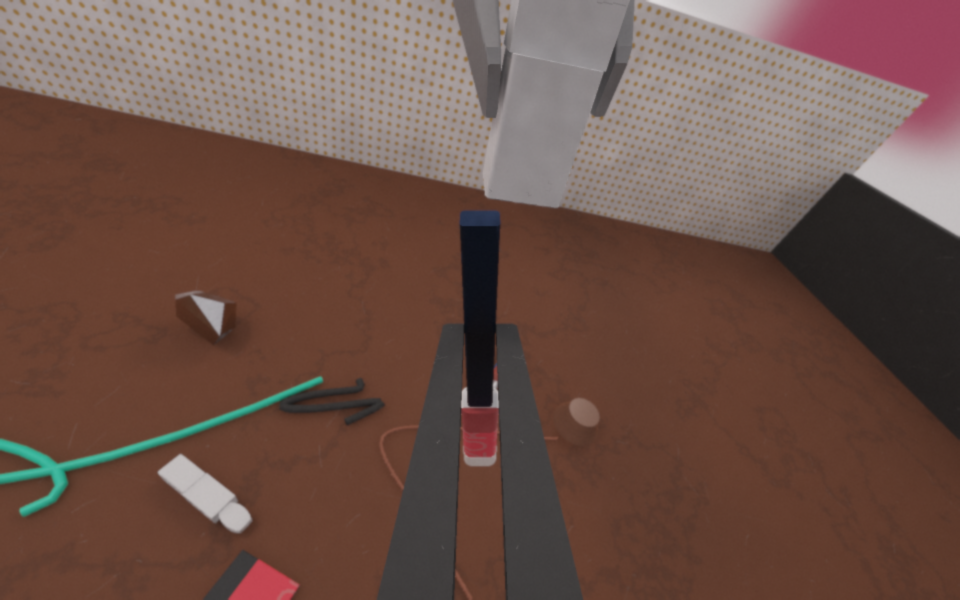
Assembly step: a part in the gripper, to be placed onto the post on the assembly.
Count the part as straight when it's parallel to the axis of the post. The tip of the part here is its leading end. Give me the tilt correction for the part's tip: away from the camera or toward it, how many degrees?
Away from the camera, 4°
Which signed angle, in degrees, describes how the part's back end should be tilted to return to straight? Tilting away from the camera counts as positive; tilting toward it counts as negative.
-4°
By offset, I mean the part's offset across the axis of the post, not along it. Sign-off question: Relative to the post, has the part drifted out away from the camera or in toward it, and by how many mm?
Out away from the camera, 4.9 mm
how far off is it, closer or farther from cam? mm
farther, 4.9 mm
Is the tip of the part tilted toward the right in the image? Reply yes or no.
no
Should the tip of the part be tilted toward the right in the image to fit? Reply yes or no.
yes
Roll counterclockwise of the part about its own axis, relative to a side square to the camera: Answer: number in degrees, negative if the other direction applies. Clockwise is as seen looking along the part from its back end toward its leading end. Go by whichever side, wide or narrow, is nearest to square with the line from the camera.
13
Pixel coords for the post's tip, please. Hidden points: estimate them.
(479, 218)
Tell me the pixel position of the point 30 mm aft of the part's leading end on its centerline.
(561, 21)
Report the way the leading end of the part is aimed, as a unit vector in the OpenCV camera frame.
[-0.17, 0.75, 0.63]
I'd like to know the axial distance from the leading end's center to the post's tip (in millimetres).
4.2 mm
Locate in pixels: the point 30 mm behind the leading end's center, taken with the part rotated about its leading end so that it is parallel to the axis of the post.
(531, 18)
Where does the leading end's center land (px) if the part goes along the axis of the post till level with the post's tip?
(517, 207)
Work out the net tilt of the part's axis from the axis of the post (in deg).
10 degrees
